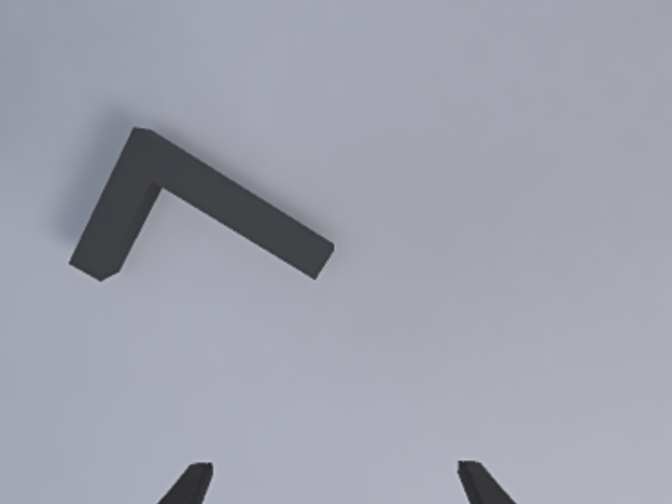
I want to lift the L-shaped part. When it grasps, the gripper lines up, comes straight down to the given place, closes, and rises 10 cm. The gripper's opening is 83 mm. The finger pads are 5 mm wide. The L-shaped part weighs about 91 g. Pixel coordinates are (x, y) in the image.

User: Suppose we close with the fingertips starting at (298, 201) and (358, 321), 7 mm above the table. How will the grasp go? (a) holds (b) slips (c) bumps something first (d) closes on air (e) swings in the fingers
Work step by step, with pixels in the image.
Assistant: Way in: clear.
The fingers overlap it by 18 mm from their tips.
They meet a corner or a slope.
That's too steep for friction to hold.
Answer: b
